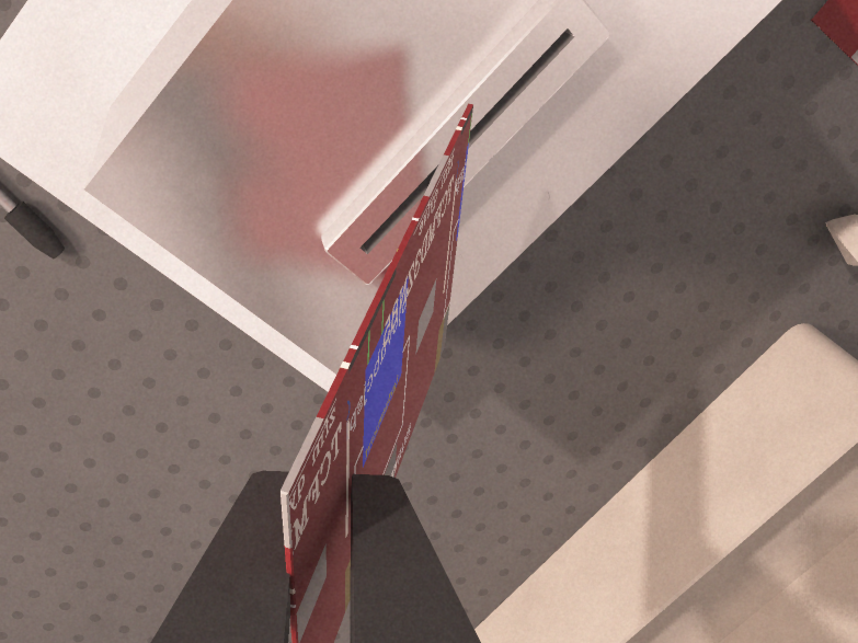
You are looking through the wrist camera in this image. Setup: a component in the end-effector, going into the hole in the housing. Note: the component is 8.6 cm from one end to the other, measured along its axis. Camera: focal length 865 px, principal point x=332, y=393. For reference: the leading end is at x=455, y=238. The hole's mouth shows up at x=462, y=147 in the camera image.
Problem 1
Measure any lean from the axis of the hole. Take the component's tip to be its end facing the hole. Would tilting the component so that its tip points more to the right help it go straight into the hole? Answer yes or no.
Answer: no
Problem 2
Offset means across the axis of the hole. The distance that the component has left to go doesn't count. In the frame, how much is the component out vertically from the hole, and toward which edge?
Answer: 13 mm, toward the bottom edge
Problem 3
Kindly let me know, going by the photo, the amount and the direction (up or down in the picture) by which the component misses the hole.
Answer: Down, 13 mm
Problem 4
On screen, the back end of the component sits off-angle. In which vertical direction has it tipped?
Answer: Down
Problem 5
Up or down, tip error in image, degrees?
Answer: Up 12.6°
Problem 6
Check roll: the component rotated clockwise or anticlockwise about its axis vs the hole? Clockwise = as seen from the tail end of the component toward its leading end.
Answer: anticlockwise
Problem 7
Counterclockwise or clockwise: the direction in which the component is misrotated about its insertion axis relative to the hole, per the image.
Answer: counterclockwise
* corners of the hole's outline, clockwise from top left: x=566, y=28, x=574, y=37, x=368, y=253, x=360, y=247
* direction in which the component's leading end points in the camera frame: [0.32, -0.68, 0.66]
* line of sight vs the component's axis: 36.1°
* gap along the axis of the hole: 12 mm
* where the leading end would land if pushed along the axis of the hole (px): x=439, y=214
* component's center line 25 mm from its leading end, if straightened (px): x=494, y=295
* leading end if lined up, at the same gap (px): x=479, y=167
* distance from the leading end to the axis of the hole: 14 mm
